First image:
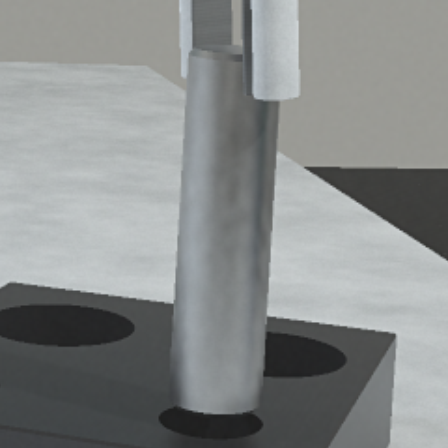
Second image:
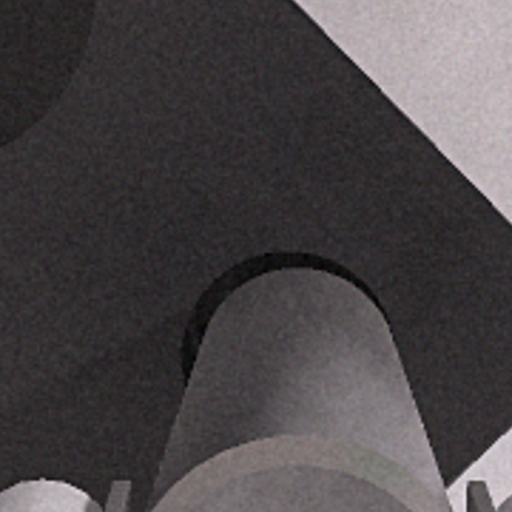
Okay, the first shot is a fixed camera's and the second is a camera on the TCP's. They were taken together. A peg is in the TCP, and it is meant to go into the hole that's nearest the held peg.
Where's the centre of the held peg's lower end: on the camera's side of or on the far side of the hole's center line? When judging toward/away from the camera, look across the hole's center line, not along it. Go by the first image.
camera's side
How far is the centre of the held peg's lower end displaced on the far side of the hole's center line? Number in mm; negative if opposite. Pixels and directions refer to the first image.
-1.1
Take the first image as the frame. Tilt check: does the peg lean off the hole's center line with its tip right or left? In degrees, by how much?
0°
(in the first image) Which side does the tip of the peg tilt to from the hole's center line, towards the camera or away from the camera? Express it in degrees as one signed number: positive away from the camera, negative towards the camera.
0
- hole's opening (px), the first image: (210, 421)
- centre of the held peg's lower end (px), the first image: (214, 405)
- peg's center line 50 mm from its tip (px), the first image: (224, 246)
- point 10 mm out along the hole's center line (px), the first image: (212, 389)
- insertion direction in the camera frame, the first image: [-0.06, 1.00, 0.05]
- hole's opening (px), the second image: (288, 357)
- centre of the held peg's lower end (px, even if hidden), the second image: (297, 363)
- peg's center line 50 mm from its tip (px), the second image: (298, 440)
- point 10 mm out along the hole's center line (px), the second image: (288, 369)
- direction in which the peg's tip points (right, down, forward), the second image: [0.00, -0.15, 0.99]
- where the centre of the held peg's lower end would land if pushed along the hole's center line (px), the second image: (297, 356)
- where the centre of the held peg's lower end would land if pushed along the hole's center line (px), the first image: (213, 422)
